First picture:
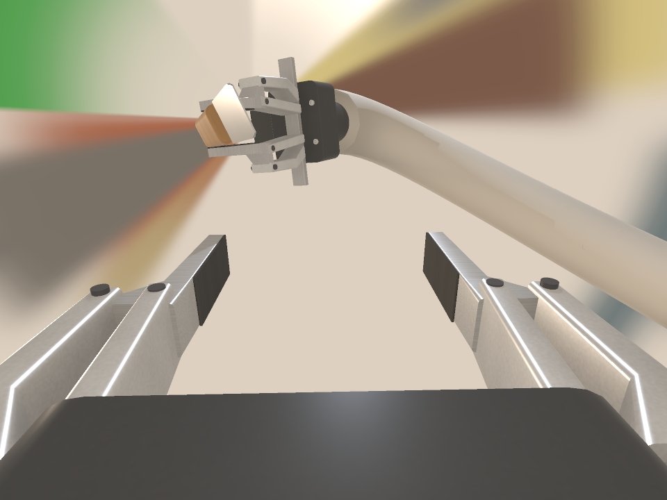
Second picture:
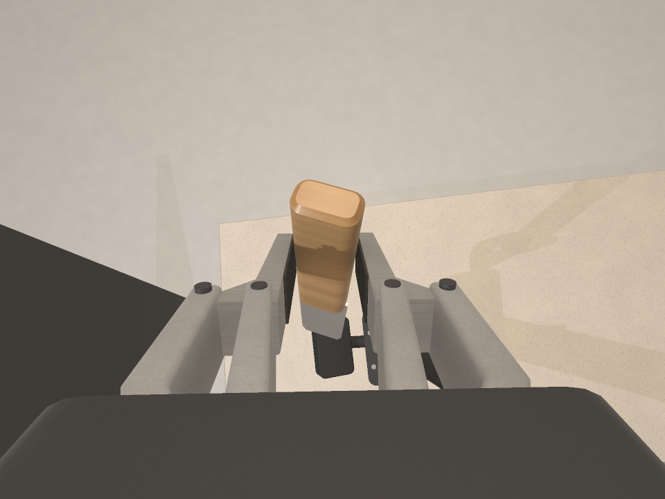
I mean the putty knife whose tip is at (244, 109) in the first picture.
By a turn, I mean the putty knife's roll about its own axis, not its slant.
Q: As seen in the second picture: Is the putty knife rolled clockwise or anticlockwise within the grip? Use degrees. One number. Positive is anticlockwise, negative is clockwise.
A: -19

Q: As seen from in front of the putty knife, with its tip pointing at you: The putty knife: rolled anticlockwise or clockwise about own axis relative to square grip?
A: anticlockwise

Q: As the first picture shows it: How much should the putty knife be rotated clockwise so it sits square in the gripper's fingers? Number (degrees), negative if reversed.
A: 19

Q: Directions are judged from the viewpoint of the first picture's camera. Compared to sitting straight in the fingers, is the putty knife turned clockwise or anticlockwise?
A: anticlockwise
